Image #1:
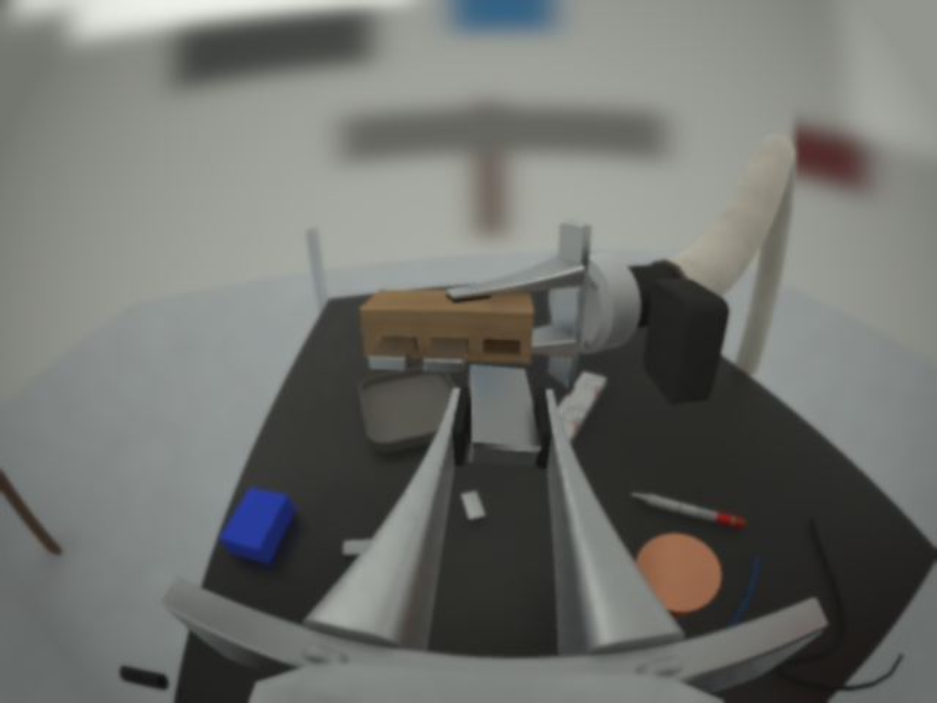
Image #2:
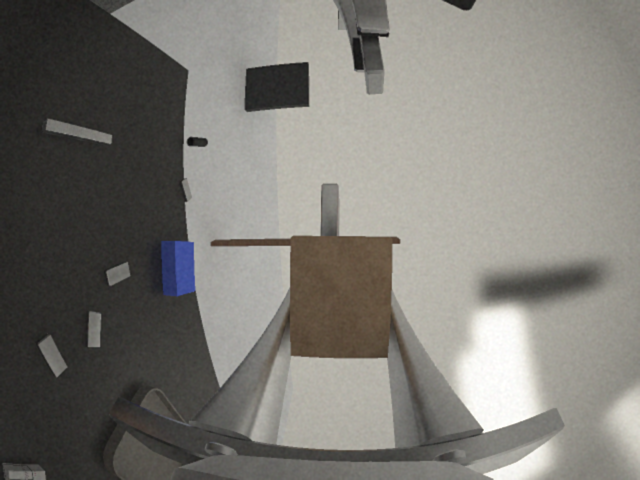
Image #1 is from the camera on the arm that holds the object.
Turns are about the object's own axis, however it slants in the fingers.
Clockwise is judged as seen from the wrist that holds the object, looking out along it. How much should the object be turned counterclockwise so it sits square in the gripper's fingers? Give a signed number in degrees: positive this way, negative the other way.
8

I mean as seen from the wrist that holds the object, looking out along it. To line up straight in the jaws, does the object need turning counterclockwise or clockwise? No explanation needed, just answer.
Counterclockwise

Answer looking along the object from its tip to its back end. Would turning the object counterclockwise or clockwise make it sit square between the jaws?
Clockwise

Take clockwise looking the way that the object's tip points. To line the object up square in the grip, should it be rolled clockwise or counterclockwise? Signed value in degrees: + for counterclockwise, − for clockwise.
8
